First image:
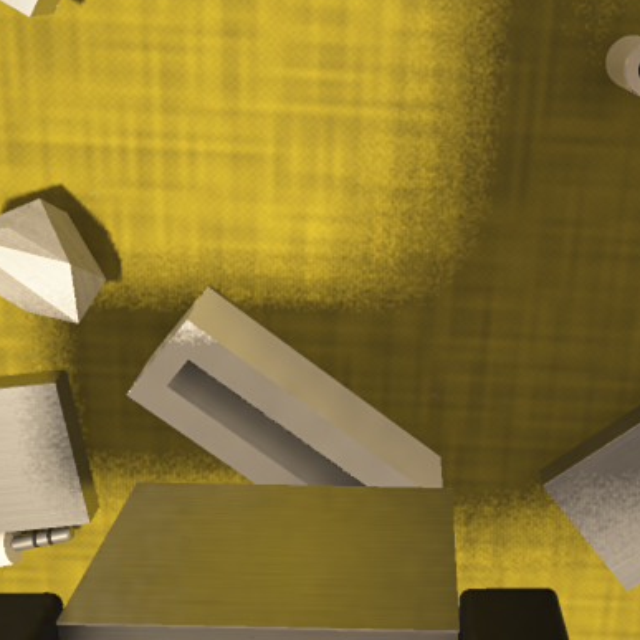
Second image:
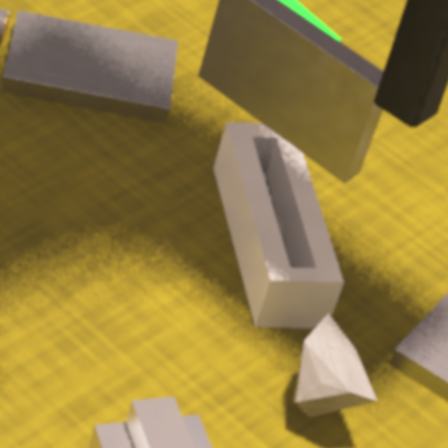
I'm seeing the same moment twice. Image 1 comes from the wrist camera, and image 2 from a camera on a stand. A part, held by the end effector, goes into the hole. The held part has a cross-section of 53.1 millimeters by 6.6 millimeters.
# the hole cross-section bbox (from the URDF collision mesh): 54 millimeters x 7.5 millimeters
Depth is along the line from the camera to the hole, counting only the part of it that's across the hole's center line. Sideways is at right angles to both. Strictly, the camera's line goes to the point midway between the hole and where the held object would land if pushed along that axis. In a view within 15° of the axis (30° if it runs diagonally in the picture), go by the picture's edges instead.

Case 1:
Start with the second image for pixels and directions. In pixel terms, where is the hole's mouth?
(283, 200)
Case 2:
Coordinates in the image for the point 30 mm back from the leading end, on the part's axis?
(302, 43)
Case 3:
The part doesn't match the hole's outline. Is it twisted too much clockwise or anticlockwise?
anticlockwise
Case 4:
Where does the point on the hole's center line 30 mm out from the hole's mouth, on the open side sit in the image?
(307, 122)
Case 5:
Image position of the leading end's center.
(276, 124)
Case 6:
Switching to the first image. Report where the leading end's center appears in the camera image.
(294, 501)
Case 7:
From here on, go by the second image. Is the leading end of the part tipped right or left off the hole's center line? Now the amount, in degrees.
left, 1°
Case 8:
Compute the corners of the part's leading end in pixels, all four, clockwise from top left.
(197, 76), (212, 67), (359, 174), (344, 184)
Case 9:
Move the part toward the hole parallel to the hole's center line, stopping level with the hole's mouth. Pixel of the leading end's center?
(253, 199)
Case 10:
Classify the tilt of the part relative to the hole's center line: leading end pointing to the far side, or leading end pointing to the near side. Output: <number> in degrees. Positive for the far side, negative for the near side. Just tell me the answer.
+1
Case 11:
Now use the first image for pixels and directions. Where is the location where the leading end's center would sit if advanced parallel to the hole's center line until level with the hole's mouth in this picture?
(311, 418)
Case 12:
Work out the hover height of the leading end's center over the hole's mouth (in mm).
29.3 mm
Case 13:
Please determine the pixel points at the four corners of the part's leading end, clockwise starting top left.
(137, 481), (451, 487), (450, 521), (140, 515)
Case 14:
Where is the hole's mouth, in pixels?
(286, 449)
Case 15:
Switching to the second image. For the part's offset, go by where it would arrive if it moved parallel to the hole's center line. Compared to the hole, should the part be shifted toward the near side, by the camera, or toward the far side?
Toward the far side, 3.7 mm.
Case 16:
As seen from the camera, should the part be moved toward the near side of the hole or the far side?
far
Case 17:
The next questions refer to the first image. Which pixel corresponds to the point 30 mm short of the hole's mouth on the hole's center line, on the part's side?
(264, 539)
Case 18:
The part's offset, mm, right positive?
3.6 mm
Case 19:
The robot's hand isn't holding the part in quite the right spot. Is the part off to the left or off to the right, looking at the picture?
It's off to the right.
